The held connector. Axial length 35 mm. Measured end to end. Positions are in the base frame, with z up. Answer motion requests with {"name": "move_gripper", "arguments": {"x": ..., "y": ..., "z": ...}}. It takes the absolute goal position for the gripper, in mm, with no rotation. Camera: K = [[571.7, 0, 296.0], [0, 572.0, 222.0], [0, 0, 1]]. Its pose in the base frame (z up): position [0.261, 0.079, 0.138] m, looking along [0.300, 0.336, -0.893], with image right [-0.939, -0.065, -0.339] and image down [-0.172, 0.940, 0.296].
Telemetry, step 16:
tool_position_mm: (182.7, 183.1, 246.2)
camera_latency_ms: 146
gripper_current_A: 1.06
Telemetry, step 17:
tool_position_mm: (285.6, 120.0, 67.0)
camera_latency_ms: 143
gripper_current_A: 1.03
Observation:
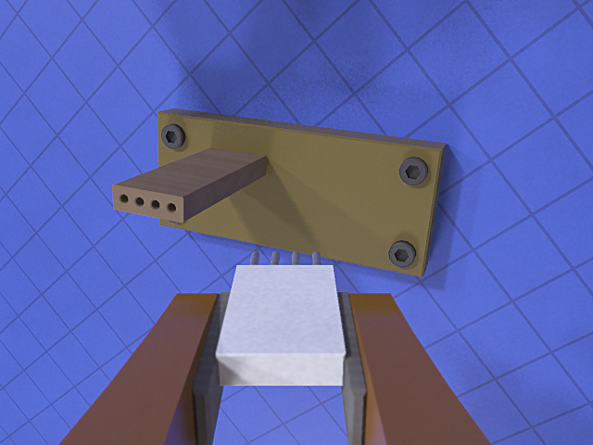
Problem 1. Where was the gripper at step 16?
(182.7, 183.1, 246.2)

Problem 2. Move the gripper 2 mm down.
{"name": "move_gripper", "arguments": {"x": 285.6, "y": 120.0, "z": 65.0}}

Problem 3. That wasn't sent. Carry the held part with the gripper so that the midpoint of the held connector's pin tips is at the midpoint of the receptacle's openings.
{"name": "move_gripper", "arguments": {"x": 314.9, "y": 116.2, "z": 64.8}}
